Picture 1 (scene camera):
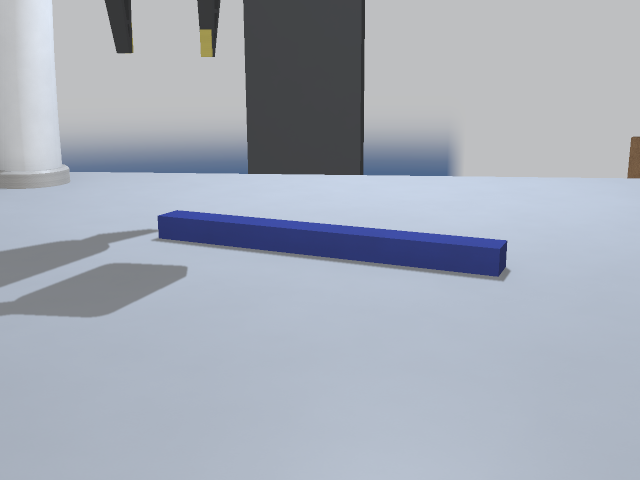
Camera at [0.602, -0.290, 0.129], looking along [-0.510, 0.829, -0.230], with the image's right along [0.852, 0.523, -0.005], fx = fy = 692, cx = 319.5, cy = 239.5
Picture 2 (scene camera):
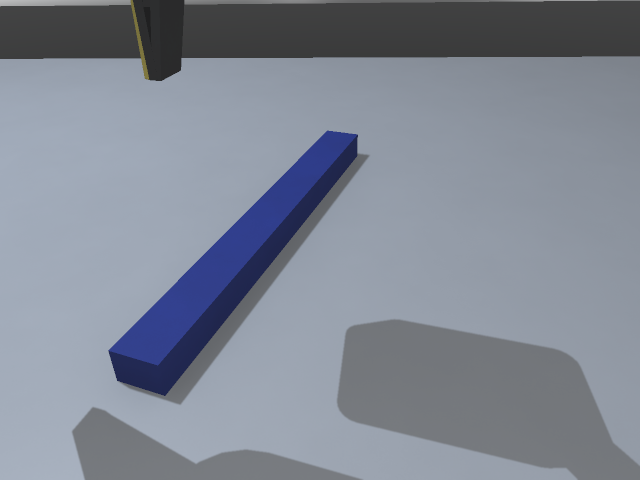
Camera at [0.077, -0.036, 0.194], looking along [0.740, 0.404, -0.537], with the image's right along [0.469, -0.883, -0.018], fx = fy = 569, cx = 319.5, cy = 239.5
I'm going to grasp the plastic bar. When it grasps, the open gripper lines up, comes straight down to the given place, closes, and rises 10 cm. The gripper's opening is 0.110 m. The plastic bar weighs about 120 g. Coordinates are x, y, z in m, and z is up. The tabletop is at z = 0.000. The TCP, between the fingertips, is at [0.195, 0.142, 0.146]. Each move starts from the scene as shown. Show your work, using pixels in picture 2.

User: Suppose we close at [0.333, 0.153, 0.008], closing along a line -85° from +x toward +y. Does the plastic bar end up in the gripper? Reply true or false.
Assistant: Open fingertips: [180, 207] and [331, 238]
Their height above the table: 0.008 m
Way in: clear.
The fingers overlap it by 0.010 m from their tips.
Width at the pads: 0.026 m
Once gripped, the pads press on it head-on.
Weight: about 120 g
Center of mass: [270, 224], 0.001 m horizontally from the middle of where it's gripped
The pads can hold that.
Answer: true

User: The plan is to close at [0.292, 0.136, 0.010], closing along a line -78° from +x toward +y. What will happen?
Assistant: Open fingertips: [152, 245] and [329, 273]
Their height above the table: 0.010 m
Way in: clear.
The fingers overlap it by 0.009 m from their tips.
Width at the pads: 0.026 m
Once gripped, the pads press on it about 5° from head-on.
Weight: about 120 g
Center of mass: [270, 224], 0.043 m horizontally from the middle of where it's gripped
The pads can hold that.
Answer: It's held firmly, and lifts cleanly.

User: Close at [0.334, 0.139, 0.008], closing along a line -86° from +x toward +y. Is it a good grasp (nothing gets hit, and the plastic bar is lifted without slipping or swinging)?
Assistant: Open fingertips: [198, 210] and [352, 244]
Their height above the table: 0.008 m
Way in: clear.
The fingers overlap it by 0.011 m from their tips.
Width at the pads: 0.026 m
Once gripped, the pads press on it head-on.
Weight: about 120 g
Center of mass: [270, 224], 0.001 m horizontally from the middle of where it's gripped
The pads can hold that.
Answer: Yes.

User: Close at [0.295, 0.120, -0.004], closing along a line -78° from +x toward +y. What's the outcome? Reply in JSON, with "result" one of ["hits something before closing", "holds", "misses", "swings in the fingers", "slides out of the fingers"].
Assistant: Open fingertips: [179, 268] and [356, 298]
Their height above the table: -0.004 m
Way in: a finger hits the table at [360, 288].
Answer: {"result": "hits something before closing"}

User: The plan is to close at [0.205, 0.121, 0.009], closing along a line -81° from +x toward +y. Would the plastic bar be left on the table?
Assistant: Open fingertips: [54, 341] and [265, 395]
Their height above the table: 0.009 m
Way in: clear.
The fingers overlap it by 0.010 m from their tips.
Width at the pads: 0.026 m
Once gripped, the pads press on it head-on.
Weight: about 120 g
Center of mass: [270, 224], 0.132 m horizontally from the middle of where it's gripped
The pads can hold that.
Answer: No

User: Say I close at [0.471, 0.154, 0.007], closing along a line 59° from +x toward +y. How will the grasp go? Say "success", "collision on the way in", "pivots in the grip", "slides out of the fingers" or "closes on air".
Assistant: Open fingertips: [311, 126] and [384, 171]
Their height above the table: 0.007 m
Way in: clear.
The fingers overlap it by 0.012 m from their tips.
They meet a corner or a slope.
That's too steep for friction to hold.
Answer: slides out of the fingers
